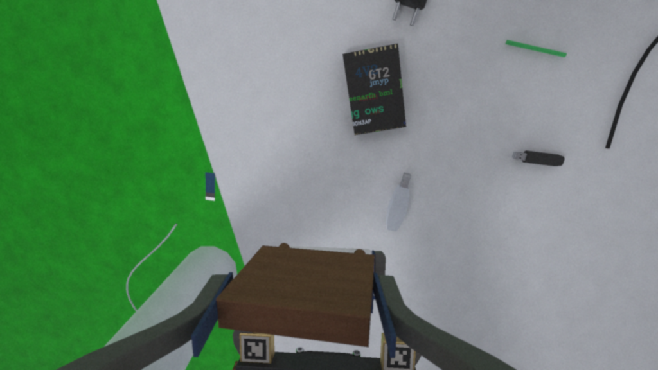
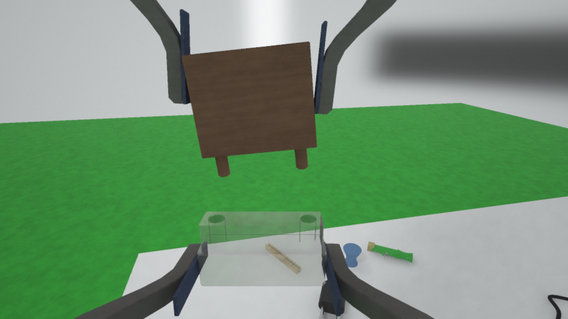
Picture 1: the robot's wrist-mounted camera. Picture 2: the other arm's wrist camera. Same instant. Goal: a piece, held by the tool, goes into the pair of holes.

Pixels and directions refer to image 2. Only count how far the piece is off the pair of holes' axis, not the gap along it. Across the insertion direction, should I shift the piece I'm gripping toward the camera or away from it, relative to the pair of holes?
I should shift it toward the camera.

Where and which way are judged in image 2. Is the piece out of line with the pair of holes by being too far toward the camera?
No

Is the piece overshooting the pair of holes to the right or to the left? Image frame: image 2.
right

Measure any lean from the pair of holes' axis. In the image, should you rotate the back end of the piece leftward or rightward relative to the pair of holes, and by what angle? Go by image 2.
Rightward, 6°

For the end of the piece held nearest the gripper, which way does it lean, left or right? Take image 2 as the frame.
left
